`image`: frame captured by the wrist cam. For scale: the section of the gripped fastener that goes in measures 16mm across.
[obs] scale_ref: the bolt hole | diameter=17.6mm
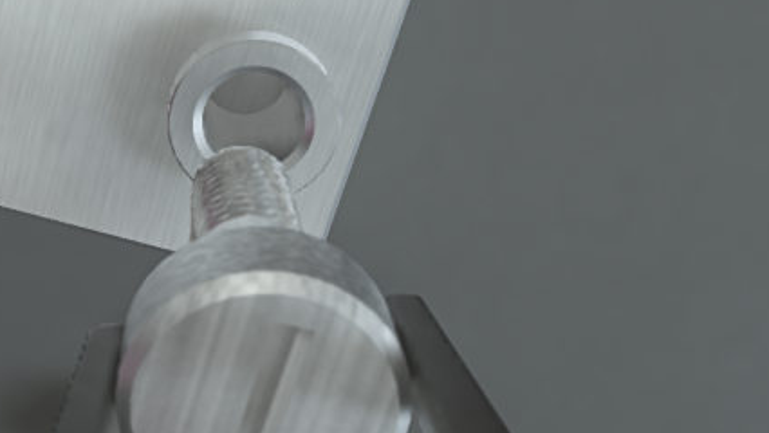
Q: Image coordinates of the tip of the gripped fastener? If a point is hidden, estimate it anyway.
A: (241, 191)

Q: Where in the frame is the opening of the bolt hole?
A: (253, 124)

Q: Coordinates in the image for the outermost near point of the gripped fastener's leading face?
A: (235, 147)

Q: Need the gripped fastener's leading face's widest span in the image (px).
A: 93

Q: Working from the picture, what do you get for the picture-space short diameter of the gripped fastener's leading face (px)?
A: 86

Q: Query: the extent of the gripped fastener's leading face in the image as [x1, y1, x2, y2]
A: [195, 147, 288, 233]

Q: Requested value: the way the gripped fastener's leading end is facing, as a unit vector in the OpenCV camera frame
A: [0.03, -0.31, 0.95]

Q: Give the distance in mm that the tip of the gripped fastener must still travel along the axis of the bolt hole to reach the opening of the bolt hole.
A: 17 mm

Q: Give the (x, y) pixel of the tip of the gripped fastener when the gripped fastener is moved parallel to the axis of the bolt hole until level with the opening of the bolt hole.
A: (237, 154)

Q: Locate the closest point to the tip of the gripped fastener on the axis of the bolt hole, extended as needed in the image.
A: (259, 159)

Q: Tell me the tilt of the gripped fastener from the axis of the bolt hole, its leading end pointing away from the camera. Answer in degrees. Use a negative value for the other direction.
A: 0

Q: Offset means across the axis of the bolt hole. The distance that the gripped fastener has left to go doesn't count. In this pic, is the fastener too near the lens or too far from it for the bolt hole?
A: Too far

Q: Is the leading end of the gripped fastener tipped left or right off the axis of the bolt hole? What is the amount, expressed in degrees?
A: 0°

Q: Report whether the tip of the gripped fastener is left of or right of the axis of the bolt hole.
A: left

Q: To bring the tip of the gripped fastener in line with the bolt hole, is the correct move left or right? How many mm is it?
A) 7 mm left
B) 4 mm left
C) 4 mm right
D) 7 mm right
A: C
